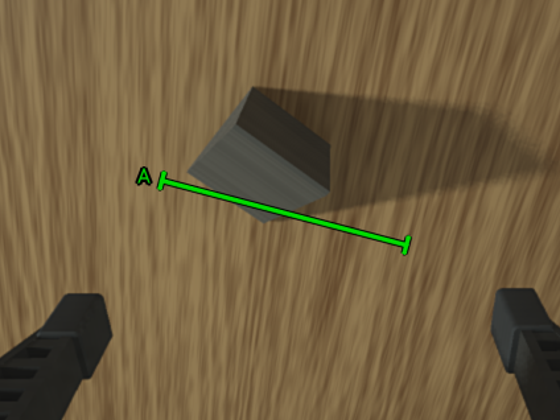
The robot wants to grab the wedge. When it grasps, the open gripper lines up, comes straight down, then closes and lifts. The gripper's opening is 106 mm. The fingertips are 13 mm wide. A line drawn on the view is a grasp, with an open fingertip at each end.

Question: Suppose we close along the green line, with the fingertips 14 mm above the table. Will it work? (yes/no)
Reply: no
